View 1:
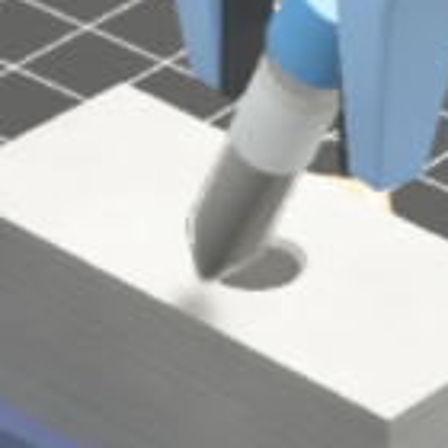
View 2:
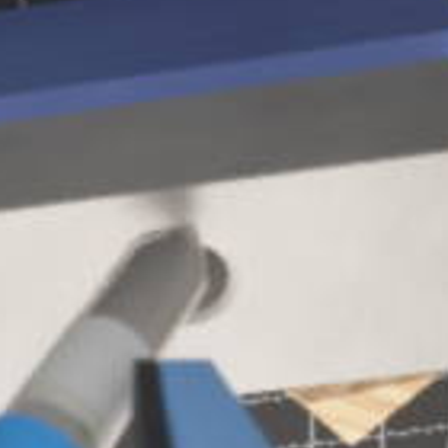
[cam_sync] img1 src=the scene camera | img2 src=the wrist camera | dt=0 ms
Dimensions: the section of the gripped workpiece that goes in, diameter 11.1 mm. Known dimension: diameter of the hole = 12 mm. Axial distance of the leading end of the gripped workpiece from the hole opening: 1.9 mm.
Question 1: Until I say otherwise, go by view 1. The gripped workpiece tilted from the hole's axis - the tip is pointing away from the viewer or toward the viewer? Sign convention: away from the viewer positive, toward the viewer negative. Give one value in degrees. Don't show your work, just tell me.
20
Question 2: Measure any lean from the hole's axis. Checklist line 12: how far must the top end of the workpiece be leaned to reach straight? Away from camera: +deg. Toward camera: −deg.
20°
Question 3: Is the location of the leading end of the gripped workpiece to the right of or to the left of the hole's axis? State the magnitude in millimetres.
left, 6.6 mm
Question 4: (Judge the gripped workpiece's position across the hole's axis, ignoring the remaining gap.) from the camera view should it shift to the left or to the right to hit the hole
to the right
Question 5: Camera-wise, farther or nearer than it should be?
Nearer
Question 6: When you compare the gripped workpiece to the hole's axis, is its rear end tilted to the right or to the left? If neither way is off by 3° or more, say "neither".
right
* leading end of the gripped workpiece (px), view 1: [204, 276]
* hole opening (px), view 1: [255, 261]
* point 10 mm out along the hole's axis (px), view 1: [255, 197]
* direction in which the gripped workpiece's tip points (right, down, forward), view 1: [-0.32, 0.62, 0.72]
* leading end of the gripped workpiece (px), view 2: [190, 233]
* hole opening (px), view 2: [188, 284]
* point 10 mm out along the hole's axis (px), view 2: [198, 325]
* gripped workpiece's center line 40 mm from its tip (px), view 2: [67, 414]
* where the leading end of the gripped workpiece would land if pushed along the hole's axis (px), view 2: [188, 226]
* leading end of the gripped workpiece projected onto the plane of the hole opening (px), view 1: [204, 288]
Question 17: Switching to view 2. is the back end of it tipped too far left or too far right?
left
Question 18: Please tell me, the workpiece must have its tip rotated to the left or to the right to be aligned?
To the left.
